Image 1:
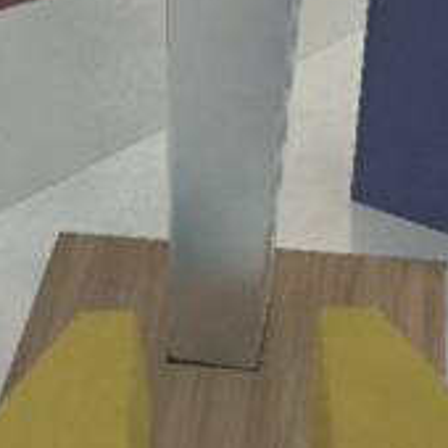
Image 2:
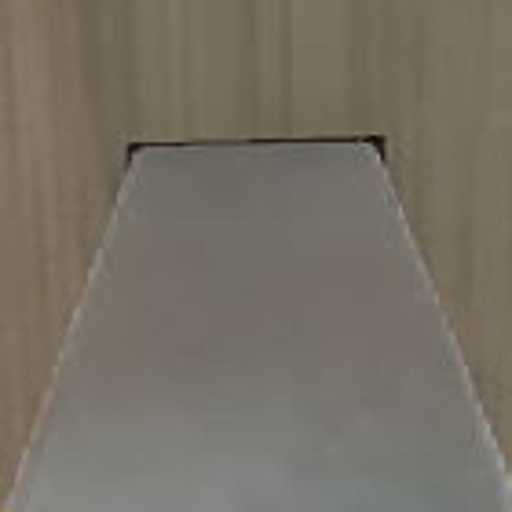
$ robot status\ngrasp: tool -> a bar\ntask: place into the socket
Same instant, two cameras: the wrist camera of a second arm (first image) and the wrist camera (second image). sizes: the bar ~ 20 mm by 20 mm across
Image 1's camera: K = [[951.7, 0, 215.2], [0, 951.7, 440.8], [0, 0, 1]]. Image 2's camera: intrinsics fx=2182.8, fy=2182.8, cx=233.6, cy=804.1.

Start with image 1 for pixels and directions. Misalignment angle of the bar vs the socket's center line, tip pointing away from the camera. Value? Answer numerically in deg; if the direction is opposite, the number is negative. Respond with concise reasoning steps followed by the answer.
Tip at [219, 330]
50 mm back along its center line: [229, 149]
If it were straight, that would be at [208, 148]
The difference has a component of 1.7 px nearer to the camera
At about 3.44 px/mm, that's 1.7 / 3.44 = 0.5 mm
Its rear end leans asin(0.5 / 50) = 1° that way, so its tip points further from the camera
Answer: 1
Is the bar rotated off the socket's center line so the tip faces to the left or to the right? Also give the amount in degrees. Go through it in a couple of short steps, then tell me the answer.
Tip at [219, 330]
50 mm back along its center line: [229, 149]
If it were straight, that would be at [208, 148]
The difference has a component of 20.9 px to the right
At about 5.4 px/mm, that's 20.9 / 5.4 = 3.9 mm
Its rear end leans asin(3.9 / 50) = 4° that way, so its tip points to the left
Answer: 4° left
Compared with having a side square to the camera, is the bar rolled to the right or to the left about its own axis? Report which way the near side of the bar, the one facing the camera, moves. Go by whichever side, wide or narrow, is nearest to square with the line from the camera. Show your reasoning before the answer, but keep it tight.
Across its tip, its midline runs from [176, 324] to [263, 336]
Square to the camera, that would run from [175, 328] to [263, 332]
So it's rolled about 6° to the left
Answer: Left
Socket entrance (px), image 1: [219, 332]
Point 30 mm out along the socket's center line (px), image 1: [213, 233]
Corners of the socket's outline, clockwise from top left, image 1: [182, 295], [270, 302], [258, 371], [165, 363]
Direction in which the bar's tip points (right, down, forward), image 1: [-0.03, 0.57, 0.82]
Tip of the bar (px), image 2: [257, 270]
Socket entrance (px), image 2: [258, 272]
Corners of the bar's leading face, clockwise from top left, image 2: [129, 146], [380, 141], [378, 389], [139, 394]
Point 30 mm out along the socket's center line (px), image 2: [293, 347]
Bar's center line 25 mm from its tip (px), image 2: [258, 334]
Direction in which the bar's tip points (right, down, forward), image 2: [0.01, -0.41, 0.91]
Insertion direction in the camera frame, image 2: [-0.07, -0.40, 0.92]
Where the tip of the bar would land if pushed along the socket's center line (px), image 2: [256, 268]
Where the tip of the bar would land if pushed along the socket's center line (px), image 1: [219, 333]
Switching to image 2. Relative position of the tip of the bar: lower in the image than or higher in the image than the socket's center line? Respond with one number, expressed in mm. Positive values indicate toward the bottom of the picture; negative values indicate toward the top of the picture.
-0.3
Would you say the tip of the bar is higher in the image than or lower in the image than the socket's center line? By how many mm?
0.3 mm higher
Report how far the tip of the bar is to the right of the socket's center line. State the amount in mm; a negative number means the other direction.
-0.2
